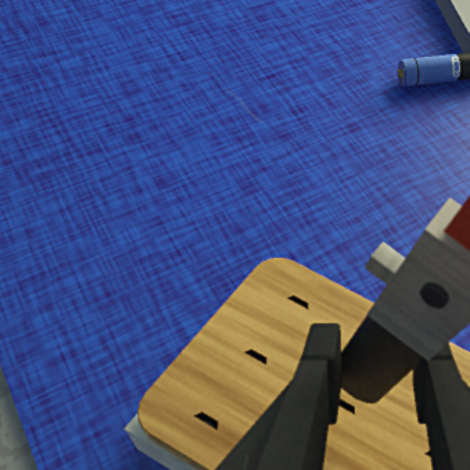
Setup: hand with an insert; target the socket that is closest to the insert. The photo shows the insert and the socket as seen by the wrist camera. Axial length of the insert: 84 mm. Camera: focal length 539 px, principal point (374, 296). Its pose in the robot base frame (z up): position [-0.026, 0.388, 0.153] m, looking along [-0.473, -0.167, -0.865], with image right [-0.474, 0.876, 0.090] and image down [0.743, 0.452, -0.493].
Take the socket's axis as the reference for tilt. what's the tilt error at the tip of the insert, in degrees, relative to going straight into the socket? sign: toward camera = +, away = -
-4°

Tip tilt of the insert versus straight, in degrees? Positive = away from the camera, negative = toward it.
+4°

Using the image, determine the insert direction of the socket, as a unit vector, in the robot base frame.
[0.09, 0.00, -1.00]

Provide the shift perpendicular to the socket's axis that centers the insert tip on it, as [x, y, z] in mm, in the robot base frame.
[-0.1, -0.1, 0.0]

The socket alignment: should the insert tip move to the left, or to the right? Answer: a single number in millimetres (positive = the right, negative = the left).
-0.1

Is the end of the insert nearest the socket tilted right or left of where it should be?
left

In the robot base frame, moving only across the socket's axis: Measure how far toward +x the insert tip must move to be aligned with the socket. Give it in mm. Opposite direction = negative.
-0.1

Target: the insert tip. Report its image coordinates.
(348, 391)

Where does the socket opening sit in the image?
(344, 405)

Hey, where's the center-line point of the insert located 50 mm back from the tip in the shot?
(428, 298)

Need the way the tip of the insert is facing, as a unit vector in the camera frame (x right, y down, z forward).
[-0.30, 0.45, 0.84]

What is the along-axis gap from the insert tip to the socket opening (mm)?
8.9 mm

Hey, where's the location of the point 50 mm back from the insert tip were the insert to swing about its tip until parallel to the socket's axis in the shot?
(376, 267)

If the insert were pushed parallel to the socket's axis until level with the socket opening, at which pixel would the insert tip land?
(345, 405)
